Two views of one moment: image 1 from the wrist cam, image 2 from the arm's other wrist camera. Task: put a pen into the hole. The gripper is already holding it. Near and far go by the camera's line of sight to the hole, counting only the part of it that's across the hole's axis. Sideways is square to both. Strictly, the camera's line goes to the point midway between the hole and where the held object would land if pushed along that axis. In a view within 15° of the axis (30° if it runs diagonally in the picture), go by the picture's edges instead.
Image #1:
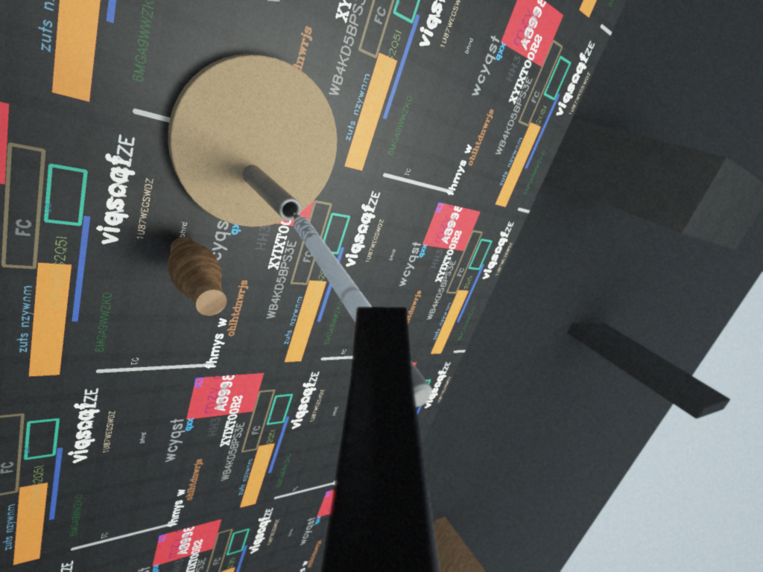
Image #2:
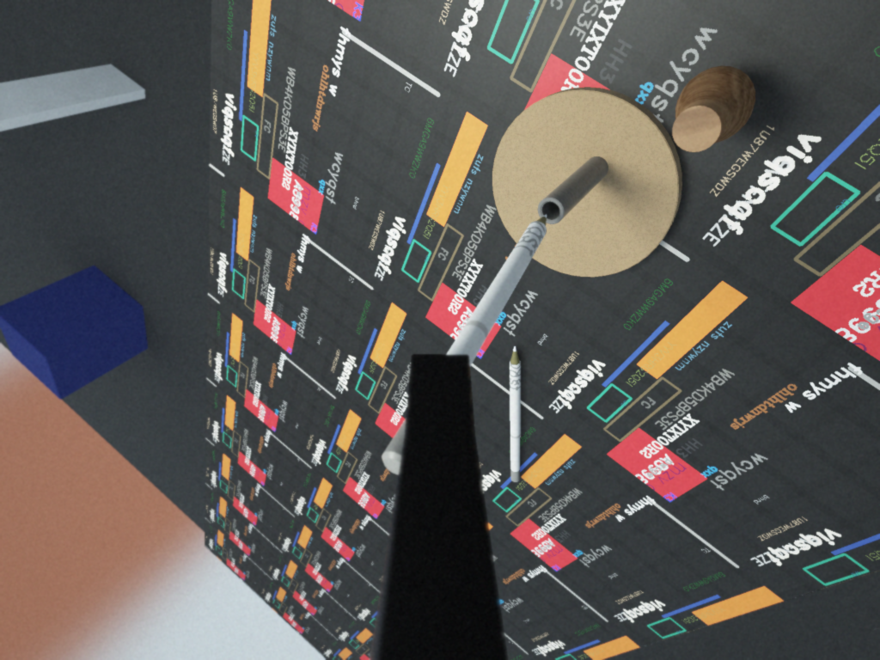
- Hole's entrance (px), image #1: (290, 209)
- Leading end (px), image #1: (294, 213)
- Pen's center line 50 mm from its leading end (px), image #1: (323, 256)
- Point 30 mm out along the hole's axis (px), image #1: (315, 233)
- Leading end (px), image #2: (545, 215)
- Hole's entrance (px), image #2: (550, 211)
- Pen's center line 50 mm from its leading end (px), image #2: (509, 276)
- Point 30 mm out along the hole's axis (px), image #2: (520, 239)
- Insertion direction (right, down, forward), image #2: [0.53, -0.50, 0.69]
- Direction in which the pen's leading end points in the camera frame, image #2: [0.40, -0.57, 0.72]
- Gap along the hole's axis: 4.9 mm
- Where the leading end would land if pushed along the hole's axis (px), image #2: (550, 211)
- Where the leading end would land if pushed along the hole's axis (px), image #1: (290, 210)

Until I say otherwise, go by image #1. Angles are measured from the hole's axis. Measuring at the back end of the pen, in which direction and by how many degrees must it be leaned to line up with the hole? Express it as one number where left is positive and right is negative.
-8.2°

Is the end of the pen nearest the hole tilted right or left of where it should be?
right

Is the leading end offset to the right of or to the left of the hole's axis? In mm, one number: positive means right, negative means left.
0.0
